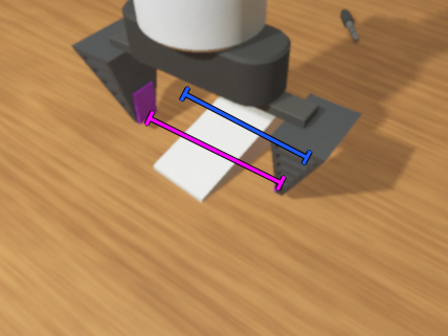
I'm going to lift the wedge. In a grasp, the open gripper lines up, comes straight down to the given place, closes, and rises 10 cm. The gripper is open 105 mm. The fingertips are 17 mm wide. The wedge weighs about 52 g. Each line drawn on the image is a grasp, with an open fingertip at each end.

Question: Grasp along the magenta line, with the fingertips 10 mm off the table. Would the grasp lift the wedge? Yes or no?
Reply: Yes
